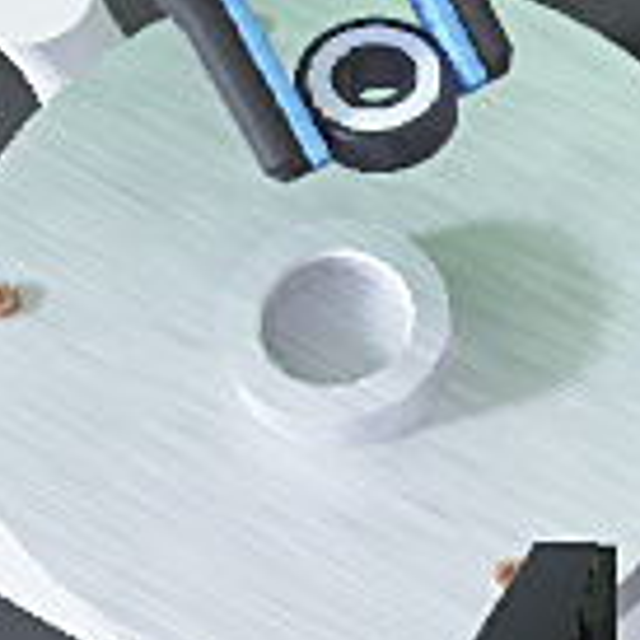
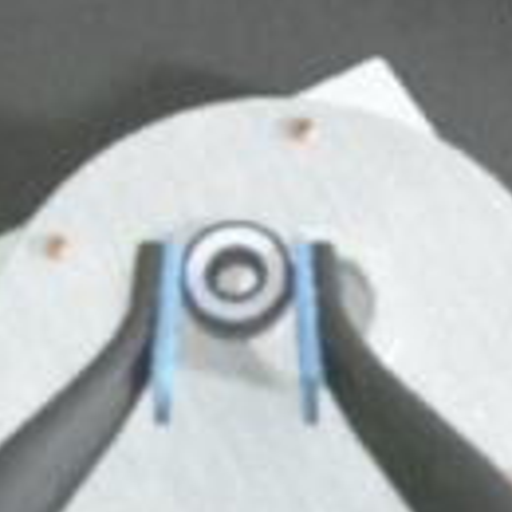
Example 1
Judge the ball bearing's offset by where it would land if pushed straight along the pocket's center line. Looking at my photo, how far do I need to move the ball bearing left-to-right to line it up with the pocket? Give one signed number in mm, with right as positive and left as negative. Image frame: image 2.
+14 mm
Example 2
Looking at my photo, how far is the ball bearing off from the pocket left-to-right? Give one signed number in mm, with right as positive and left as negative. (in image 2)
-14 mm
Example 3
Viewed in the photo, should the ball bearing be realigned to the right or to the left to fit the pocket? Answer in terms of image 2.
Right
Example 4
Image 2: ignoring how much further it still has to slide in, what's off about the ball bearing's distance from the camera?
it's too close
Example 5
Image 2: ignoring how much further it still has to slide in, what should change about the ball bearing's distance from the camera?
make it farther
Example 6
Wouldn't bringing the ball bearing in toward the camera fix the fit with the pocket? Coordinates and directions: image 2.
No
